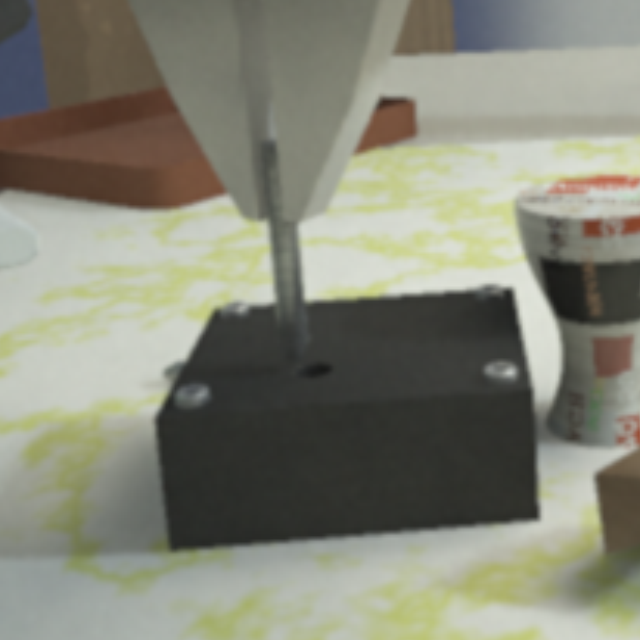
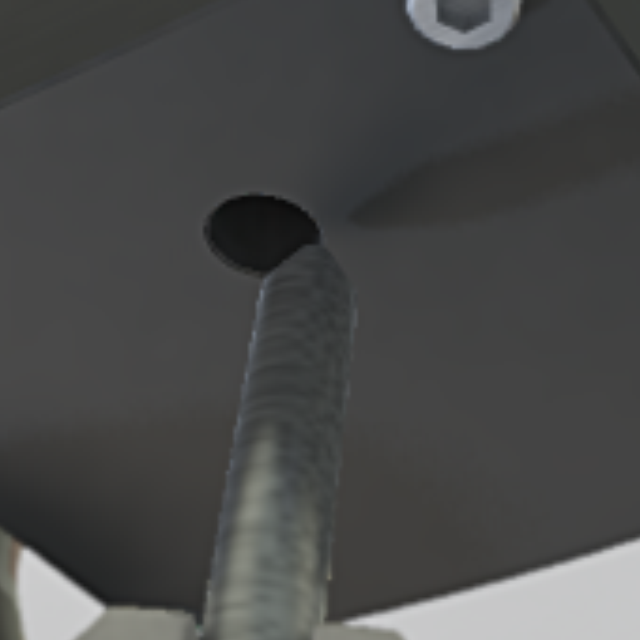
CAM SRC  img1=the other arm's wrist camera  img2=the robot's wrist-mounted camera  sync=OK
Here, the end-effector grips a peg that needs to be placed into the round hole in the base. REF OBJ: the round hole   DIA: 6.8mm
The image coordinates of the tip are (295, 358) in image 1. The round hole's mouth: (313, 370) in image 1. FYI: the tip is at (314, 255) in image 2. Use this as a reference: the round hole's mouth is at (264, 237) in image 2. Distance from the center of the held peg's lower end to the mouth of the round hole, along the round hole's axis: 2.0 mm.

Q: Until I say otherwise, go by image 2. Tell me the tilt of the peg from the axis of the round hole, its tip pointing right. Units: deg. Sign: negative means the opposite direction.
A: 0
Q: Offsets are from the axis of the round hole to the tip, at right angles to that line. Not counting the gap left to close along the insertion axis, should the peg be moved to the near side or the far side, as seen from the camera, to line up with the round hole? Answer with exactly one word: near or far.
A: far
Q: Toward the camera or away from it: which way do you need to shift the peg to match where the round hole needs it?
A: Away
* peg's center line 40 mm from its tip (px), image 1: (276, 146)
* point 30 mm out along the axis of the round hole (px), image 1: (299, 212)
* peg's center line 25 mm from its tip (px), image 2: (264, 617)
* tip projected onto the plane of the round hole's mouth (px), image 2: (318, 231)
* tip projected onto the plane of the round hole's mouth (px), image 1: (296, 369)
